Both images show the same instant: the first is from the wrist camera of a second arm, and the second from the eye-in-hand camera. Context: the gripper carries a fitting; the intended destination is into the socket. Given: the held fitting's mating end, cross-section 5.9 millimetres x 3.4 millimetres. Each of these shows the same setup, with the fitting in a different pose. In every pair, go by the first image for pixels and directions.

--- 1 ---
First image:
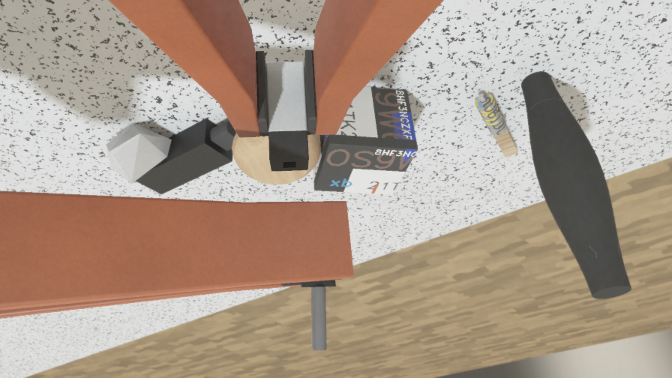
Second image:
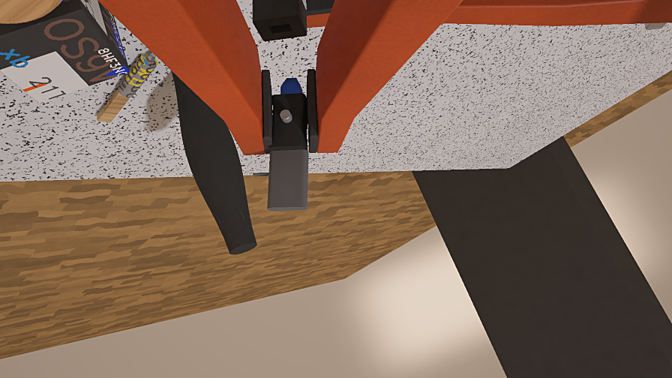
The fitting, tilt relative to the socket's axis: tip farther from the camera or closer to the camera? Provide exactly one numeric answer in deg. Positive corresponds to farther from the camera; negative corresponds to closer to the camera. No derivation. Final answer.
-3
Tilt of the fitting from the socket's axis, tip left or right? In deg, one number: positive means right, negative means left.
+2
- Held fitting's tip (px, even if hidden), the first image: (316, 205)
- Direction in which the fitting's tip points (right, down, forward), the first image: [-0.02, -0.98, 0.17]

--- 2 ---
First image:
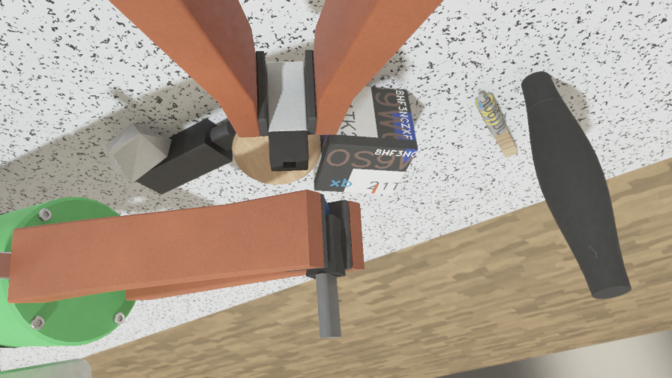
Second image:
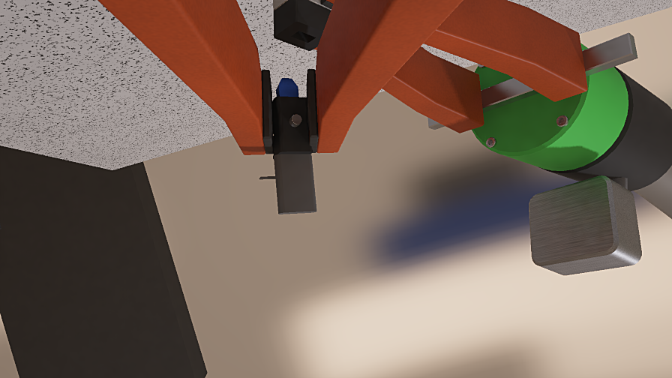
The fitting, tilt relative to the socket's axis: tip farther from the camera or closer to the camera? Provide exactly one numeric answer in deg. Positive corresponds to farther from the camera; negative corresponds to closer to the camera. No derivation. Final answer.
+5
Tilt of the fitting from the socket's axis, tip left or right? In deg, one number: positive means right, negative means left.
-1
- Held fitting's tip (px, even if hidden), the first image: (320, 196)
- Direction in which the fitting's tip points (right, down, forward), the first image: [-0.08, -0.95, 0.30]
